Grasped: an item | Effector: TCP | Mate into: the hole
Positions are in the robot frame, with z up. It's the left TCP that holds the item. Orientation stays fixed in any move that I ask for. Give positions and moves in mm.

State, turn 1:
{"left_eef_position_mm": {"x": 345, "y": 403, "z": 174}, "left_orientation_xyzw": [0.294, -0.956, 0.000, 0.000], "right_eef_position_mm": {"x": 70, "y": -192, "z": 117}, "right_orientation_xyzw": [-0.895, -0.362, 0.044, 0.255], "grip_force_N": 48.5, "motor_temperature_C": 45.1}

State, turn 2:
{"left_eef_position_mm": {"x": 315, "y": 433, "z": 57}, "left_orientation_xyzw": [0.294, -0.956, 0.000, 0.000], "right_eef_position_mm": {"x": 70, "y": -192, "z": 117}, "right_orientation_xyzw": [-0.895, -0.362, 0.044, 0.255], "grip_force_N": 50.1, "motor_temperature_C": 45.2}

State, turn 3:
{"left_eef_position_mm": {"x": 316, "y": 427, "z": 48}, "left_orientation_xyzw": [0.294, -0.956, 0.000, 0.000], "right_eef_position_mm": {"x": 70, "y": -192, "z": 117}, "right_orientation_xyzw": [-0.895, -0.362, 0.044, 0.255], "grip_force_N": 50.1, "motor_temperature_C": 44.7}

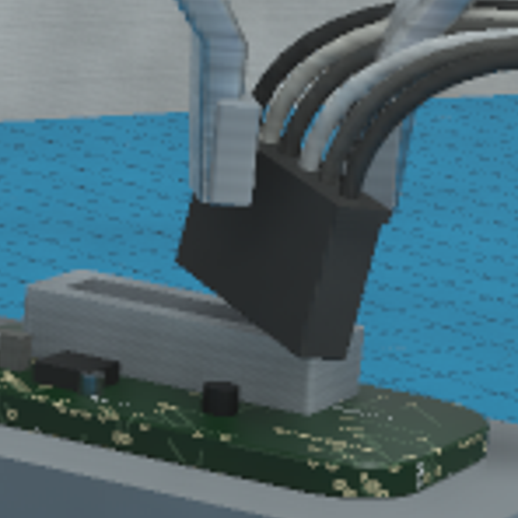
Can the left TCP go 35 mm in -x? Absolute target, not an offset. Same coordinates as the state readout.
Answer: {"x": 281, "y": 427, "z": 48}
